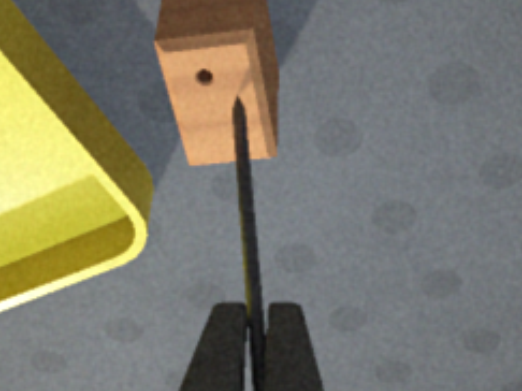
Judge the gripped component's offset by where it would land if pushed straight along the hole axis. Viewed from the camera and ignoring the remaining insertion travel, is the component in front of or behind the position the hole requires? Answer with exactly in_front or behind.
behind

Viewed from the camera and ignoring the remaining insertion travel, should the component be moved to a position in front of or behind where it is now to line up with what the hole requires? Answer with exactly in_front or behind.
in_front

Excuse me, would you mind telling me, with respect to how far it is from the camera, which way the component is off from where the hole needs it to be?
Too far from the camera

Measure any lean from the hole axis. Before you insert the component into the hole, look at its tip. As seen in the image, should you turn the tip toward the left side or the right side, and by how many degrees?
The right side, 6 degrees

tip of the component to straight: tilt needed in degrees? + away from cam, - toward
+4°

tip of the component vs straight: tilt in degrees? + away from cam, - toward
-4°

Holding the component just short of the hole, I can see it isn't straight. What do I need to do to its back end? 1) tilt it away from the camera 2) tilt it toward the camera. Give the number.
2

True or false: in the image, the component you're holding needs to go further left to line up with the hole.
True
